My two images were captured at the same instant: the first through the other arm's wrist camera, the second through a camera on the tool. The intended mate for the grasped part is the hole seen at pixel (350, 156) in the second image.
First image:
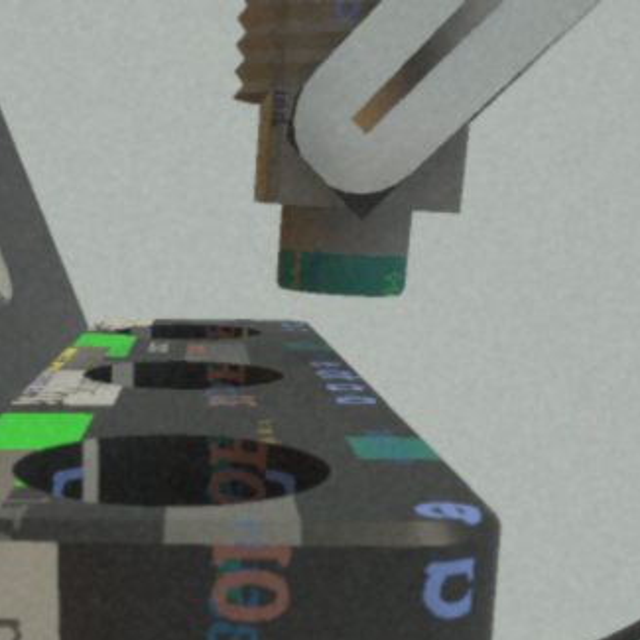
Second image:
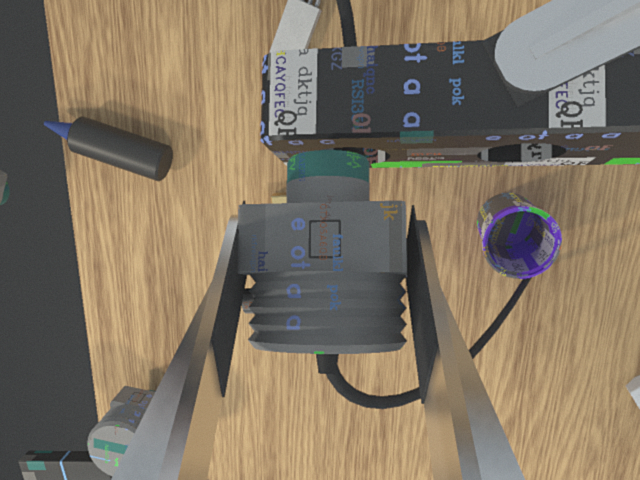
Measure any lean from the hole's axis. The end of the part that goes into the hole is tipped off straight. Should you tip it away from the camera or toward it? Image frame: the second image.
toward
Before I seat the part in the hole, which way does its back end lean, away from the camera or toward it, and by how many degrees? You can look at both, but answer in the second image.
Toward the camera, by 3 degrees.
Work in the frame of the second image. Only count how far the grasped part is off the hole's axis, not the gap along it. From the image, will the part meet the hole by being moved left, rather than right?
No
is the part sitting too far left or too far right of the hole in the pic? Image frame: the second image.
too far left
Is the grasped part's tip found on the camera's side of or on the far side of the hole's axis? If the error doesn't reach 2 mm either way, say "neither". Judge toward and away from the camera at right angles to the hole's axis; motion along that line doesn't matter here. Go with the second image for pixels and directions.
Camera's side
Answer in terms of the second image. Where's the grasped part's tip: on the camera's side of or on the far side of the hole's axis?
Camera's side
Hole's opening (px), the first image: (188, 331)
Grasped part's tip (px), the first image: (339, 290)
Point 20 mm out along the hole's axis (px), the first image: (189, 202)
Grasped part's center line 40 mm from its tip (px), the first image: (362, 23)
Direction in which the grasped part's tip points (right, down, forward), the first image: [-0.05, 0.97, 0.25]
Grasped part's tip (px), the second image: (328, 161)
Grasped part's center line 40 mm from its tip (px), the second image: (327, 323)
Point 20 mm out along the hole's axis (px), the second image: (349, 224)
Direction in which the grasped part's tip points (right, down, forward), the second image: [0.01, -0.99, 0.12]
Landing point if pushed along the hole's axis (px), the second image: (328, 135)
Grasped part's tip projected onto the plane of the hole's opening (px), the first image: (337, 331)
